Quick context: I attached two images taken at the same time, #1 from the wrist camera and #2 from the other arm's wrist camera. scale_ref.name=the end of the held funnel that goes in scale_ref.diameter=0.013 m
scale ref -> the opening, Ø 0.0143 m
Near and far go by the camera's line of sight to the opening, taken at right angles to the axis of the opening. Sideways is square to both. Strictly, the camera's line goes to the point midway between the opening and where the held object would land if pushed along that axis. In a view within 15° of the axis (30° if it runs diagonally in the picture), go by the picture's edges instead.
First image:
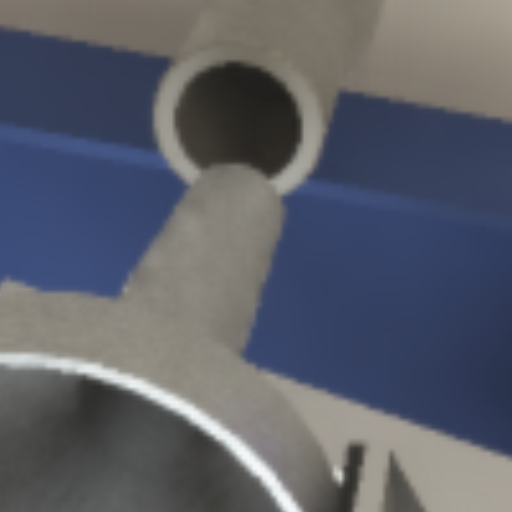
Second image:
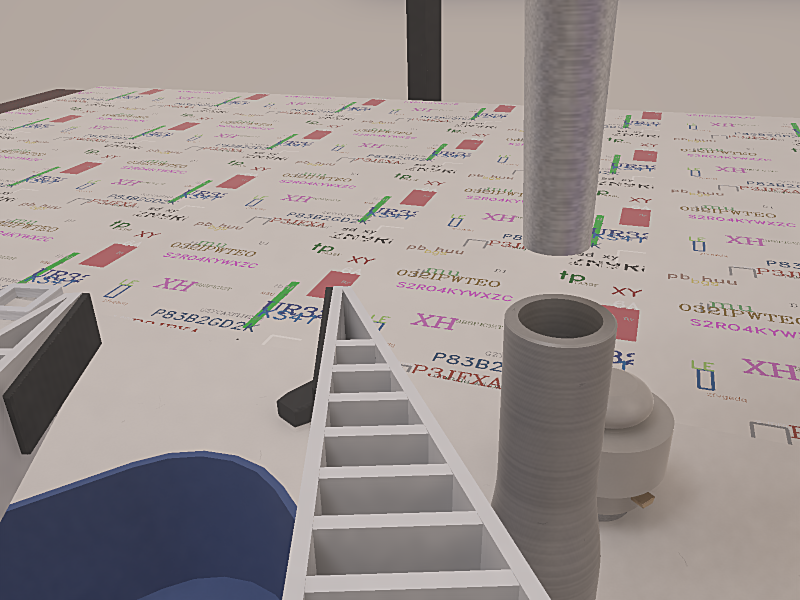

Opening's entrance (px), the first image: [238, 125]
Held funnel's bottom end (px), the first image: [234, 210]
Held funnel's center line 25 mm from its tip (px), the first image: [192, 301]
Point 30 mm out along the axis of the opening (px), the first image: [197, 217]
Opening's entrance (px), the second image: [560, 317]
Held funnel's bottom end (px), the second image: [556, 243]
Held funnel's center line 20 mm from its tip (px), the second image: [564, 113]
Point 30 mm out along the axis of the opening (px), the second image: [575, 143]
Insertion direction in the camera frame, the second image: [0.03, 0.89, 0.45]
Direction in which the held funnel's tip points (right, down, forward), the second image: [0.04, 0.90, 0.44]
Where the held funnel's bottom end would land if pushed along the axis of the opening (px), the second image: [549, 329]
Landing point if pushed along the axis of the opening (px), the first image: [253, 164]
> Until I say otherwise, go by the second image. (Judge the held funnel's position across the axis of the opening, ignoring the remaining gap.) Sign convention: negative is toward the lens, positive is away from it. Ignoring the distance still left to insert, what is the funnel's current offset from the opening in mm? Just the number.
-4.5
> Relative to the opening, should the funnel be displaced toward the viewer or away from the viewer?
Away from the viewer
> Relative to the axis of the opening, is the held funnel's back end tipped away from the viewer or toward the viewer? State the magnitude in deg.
1 degree away
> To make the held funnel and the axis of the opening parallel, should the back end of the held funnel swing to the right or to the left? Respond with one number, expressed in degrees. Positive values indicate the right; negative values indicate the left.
1
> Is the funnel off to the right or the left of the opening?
It's off to the left.
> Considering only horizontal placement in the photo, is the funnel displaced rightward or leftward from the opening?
It's displaced leftward.
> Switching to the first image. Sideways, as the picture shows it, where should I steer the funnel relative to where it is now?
Further left
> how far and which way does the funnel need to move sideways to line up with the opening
3.2 mm left
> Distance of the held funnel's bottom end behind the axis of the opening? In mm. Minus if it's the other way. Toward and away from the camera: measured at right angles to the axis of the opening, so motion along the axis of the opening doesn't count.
3.5
